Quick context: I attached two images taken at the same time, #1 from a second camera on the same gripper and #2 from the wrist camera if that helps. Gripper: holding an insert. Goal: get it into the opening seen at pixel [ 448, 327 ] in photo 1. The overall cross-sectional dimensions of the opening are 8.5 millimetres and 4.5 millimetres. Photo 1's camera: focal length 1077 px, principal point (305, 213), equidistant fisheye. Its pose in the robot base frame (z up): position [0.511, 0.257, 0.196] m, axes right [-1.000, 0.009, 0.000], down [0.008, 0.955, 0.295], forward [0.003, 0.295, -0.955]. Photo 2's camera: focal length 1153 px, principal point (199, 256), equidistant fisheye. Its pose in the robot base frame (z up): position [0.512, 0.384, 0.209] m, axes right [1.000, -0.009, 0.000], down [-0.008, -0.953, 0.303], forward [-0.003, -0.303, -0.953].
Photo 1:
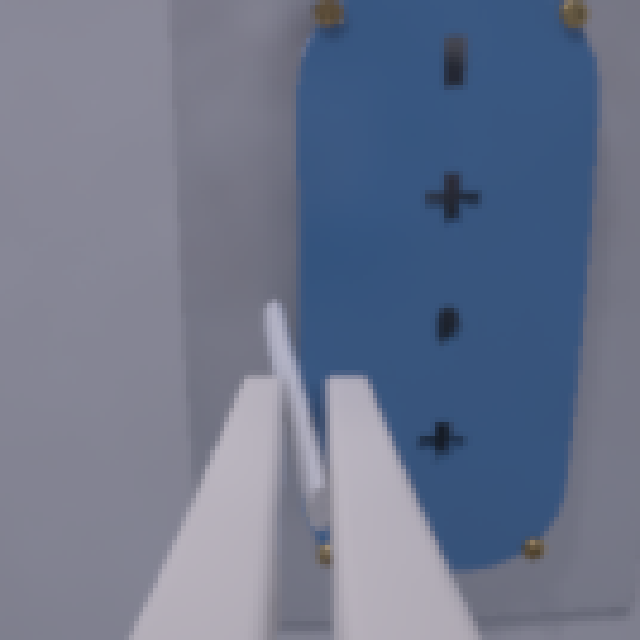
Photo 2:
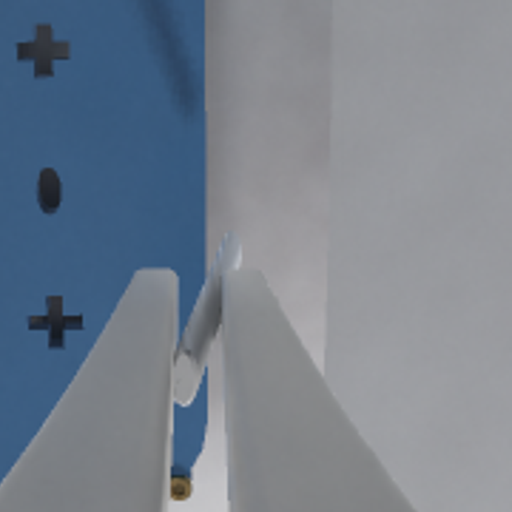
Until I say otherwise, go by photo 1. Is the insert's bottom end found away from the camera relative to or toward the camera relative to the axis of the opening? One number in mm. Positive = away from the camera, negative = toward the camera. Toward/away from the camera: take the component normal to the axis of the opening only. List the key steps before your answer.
Photo 1: tip at (274, 319), opening at (448, 327)
Photo 2: tip at (231, 251), opening at (48, 190)
Let g be the gap along the axis, d the offset away from photo 1's camera, and s the offset to the right in photo 1
s ≈ -30.1 mm
In photo 1 it looks -9.9 mm out along the axis: 0.41 g + 0.89 d + 0.17 s = -9.9
In photo 2 it looks -4.5 mm out along the axis: 0.28 g - 0.78 d + 0.56 s = -4.5
Solving: g = 12.8 mm, d = -11.3 mm
So: -11.3
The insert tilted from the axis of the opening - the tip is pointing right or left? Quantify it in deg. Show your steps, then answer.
Tip at (274, 319)
50 mm back along its center line: (313, 482)
If it were straight, that would be at (263, 472)
The difference has a component of 47.6 px right
At about 7.88 px/mm, that's 47.6 / 7.88 = 6.0 mm
Its back end leans asin(6.0 / 50) = 7° that way, so its tip points left
So: left, 7°
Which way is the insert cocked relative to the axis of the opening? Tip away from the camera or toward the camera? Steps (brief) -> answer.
If it were straight, the insert would be seen about 23° from end-on
It's seen about 25° from end-on
Its back end leans 25 - 23 = 2° away from the camera, so its tip points toward the camera
So: toward
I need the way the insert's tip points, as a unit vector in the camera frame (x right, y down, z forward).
[-0.13, -0.33, 0.94]
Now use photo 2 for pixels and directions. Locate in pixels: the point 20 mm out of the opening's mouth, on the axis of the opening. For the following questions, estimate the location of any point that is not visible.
(32, 222)
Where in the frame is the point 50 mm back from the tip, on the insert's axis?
(190, 360)
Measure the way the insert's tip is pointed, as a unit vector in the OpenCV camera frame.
[0.13, -0.27, 0.96]
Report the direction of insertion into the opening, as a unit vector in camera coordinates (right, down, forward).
[0.00, -0.30, 0.95]
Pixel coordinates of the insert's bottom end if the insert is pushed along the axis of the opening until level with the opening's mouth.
(229, 229)
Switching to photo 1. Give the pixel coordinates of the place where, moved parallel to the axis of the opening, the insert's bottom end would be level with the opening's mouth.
(276, 292)
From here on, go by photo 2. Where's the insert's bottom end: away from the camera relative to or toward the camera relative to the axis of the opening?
away
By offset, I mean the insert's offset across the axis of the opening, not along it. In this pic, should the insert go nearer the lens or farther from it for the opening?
Nearer
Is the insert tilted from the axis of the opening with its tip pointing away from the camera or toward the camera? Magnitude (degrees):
away, 1°
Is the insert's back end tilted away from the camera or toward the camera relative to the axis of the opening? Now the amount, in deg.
toward, 1°
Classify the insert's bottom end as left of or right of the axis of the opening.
right
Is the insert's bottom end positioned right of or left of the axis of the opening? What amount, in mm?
right, 32.1 mm
